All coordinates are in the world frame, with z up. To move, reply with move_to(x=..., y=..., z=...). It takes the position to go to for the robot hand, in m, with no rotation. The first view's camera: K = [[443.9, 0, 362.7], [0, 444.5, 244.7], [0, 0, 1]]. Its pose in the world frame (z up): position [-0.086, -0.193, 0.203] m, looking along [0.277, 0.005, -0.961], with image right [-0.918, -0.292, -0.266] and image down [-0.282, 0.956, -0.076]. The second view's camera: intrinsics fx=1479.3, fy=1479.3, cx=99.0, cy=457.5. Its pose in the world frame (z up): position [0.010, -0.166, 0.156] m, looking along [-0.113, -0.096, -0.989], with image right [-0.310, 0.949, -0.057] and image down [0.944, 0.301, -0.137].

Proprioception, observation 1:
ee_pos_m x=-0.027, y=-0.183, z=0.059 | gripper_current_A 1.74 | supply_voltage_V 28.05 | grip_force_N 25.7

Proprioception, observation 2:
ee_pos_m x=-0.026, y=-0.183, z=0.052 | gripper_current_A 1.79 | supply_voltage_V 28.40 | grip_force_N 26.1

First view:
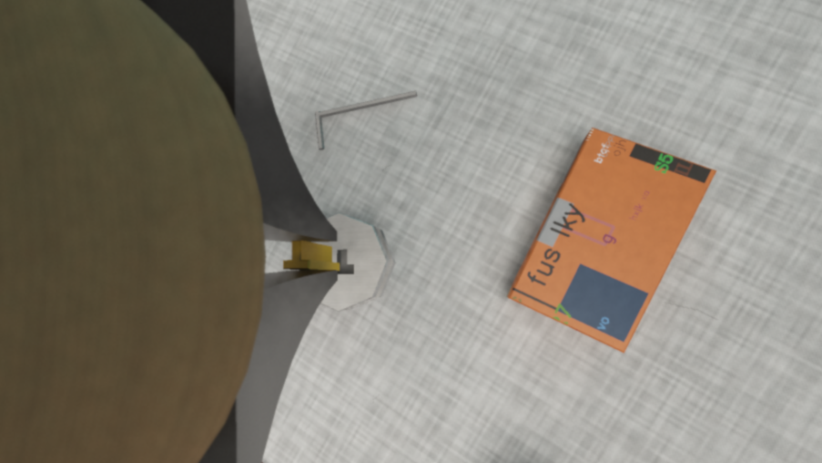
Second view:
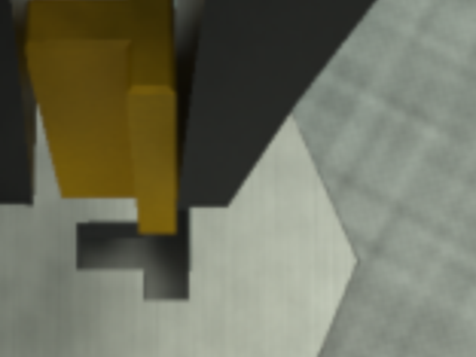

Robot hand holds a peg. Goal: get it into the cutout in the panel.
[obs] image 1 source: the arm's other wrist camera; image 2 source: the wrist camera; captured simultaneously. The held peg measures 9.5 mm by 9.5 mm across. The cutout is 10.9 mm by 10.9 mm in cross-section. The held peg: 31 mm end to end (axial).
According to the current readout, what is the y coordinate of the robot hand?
-0.183
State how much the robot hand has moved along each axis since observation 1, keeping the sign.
x=0.001, y=0.000, z=-0.007
